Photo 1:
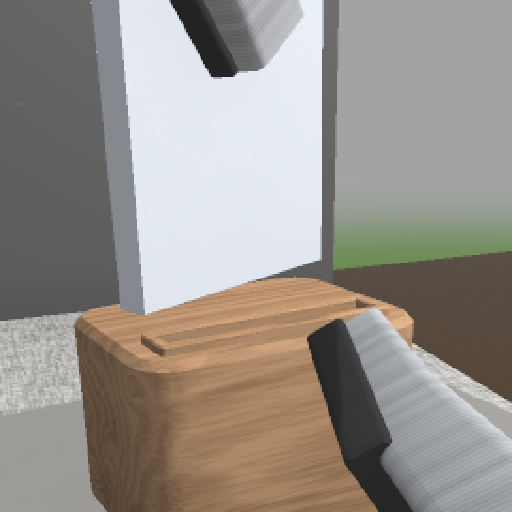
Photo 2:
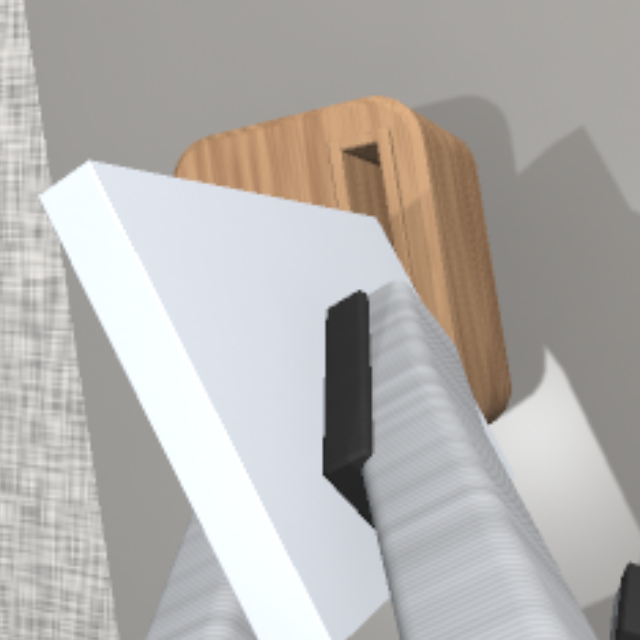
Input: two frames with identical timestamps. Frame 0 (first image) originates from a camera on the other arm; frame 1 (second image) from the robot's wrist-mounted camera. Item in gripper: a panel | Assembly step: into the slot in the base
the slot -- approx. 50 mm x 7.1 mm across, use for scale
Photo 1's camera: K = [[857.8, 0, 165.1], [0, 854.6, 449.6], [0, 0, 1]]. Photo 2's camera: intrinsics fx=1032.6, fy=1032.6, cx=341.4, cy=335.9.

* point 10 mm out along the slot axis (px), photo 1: (267, 273)

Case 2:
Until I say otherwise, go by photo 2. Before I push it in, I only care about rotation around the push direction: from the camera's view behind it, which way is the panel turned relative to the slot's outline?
Counterclockwise

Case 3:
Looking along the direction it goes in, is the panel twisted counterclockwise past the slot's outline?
Yes.
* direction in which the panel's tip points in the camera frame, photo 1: [0.07, 0.91, 0.42]
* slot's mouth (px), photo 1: (267, 319)
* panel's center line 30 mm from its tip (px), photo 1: (222, 118)
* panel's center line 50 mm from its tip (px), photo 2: (323, 378)
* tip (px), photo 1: (228, 283)
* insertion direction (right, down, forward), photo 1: [0.06, 0.91, 0.41]

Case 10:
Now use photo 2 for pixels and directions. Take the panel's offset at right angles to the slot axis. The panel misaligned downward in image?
Yes

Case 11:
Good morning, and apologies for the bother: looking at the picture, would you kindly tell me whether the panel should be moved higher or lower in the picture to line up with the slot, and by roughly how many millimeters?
Higher, by 13.2 mm
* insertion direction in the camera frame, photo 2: [0.34, -0.03, 0.94]
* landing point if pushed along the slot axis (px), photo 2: (446, 350)
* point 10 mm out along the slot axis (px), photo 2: (361, 279)

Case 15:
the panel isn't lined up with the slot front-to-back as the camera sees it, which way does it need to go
back, away from the camera
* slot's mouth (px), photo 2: (379, 280)
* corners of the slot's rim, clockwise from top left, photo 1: (154, 334), (355, 298), (374, 305), (168, 342)
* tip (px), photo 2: (428, 353)
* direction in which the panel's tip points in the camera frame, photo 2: [0.34, -0.05, 0.94]
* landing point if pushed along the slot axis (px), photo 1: (230, 342)
